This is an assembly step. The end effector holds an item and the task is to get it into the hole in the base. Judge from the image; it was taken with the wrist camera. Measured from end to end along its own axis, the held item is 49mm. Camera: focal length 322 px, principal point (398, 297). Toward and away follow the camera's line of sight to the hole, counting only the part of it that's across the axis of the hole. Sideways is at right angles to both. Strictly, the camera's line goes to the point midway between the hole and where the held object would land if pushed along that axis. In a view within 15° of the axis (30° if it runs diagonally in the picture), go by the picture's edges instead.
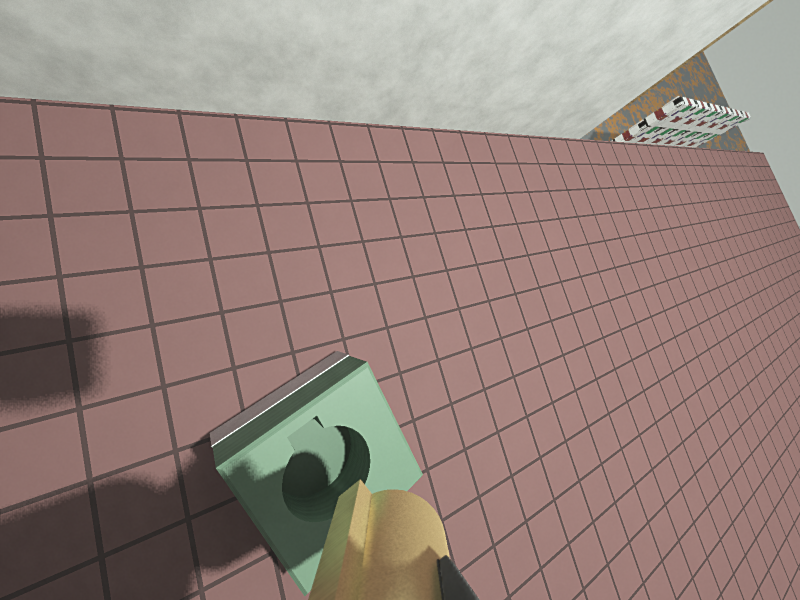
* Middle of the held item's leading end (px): (393, 541)
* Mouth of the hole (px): (329, 472)
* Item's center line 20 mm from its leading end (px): (392, 592)
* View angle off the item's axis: 37°
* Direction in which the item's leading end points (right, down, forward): [0.00, 0.00, 1.00]
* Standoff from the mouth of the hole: 45.7 mm
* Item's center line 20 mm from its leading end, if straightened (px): (427, 582)
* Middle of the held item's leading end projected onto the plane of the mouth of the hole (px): (342, 482)
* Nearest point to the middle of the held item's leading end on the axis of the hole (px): (377, 531)
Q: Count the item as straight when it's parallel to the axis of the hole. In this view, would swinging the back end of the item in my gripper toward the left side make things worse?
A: Yes
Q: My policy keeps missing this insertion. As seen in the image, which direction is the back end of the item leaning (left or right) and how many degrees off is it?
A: Left, 27 degrees
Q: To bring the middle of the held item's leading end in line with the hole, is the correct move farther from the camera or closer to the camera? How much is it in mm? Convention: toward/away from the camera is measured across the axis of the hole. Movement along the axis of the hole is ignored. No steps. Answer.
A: Closer, 9.0 mm
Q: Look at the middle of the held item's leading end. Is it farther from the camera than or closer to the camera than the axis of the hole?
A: Farther
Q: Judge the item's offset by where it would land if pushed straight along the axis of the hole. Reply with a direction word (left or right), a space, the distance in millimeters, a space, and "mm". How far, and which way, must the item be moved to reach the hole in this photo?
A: left 1.8 mm
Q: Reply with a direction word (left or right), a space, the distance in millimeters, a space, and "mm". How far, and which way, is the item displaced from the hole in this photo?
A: right 1.8 mm
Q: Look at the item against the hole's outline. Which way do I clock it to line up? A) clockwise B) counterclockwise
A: A
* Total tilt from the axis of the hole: 33°
